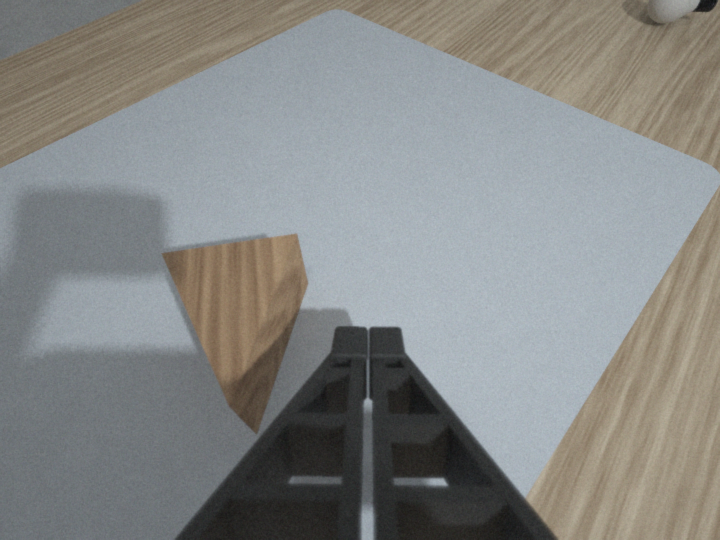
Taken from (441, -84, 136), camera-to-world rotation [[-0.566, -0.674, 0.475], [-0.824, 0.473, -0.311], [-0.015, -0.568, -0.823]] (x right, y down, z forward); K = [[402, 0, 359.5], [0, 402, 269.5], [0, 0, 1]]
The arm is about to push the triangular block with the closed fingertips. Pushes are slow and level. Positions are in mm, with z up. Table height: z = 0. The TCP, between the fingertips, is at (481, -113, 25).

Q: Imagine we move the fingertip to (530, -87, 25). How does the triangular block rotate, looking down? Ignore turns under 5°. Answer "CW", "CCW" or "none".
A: CCW
